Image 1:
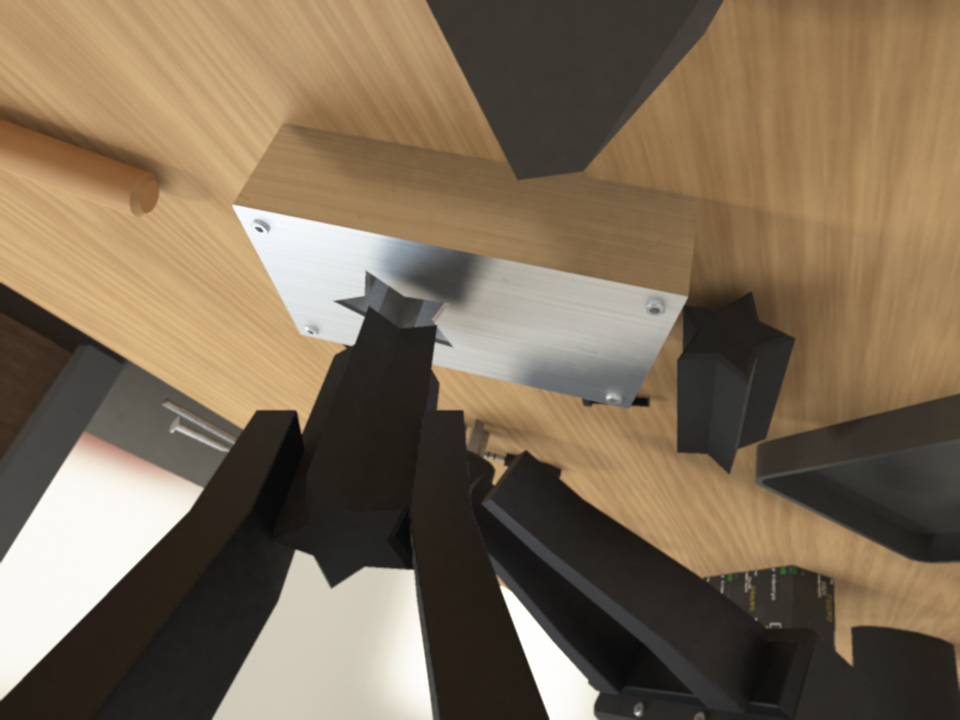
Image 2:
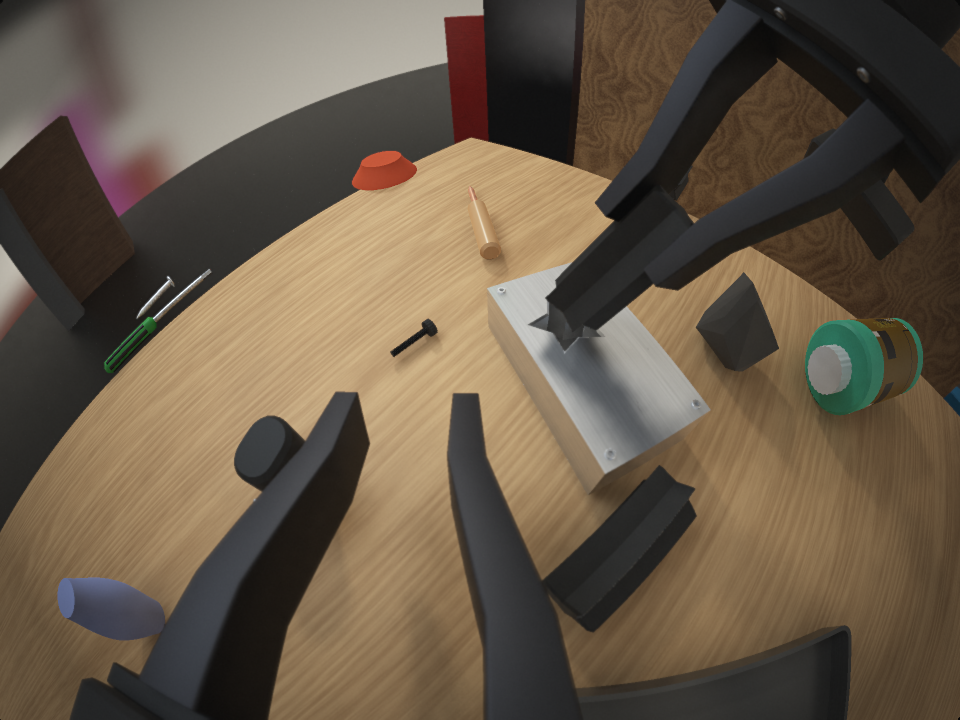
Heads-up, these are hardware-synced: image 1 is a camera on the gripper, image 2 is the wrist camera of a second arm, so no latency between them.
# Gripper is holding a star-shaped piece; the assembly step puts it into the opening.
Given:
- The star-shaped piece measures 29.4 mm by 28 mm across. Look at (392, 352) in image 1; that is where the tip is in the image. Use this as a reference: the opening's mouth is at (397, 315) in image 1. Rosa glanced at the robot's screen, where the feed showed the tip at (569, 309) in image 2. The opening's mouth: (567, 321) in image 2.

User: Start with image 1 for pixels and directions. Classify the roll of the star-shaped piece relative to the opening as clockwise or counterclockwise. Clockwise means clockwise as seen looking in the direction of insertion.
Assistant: Counterclockwise

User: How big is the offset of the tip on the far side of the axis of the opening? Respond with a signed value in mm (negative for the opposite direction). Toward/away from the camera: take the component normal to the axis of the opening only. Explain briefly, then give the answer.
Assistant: Image 1: tip at (392, 352), opening at (397, 315)
Image 2: tip at (569, 309), opening at (567, 321)
Let g be the gap along the axis, d the offset away from image 1's camera, and s the offset to the right in image 1
s ≈ 2.4 mm
In image 1 it looks 9.9 mm out along the axis: 0.87 g + 0.49 d = 9.9
In image 2 it looks -0.2 mm across the axis (right is positive): -0.92 d + 0.38 s = -0.2
Solving: g = 10.7 mm, d = 1.2 mm
So: 1.2

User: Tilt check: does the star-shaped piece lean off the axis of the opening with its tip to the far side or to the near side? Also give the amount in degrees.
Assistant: Far side, 33°

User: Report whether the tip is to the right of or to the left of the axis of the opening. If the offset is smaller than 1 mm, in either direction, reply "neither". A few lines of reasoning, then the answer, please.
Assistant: Tip at (392, 352), opening at (397, 315)
Gap along the axis ≈ 10.7 mm
Pushed straight in, it lands at (405, 320)
Its miss has a component of 8.6 px right
Scale that way ≈ 3.65 px/mm
Offset = 8.6 / 3.65 = 2.4 mm
So: Right

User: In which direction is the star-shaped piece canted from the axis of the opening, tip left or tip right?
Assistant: Left

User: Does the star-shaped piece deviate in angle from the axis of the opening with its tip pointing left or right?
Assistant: Left
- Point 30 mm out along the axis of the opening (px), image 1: (359, 411)
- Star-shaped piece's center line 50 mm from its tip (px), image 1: (360, 482)
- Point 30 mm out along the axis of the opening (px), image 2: (577, 272)
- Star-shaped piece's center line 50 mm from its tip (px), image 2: (652, 233)
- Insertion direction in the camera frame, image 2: [0.04, 0.59, 0.81]
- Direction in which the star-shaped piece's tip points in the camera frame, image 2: [-0.51, 0.50, 0.70]
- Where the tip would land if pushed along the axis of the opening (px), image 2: (566, 325)

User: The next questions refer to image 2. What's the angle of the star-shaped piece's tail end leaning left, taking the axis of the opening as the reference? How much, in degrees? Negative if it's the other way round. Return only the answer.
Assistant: -31

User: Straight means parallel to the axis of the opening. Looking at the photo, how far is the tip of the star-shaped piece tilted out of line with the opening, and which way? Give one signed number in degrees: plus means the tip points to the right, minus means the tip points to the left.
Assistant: -31°
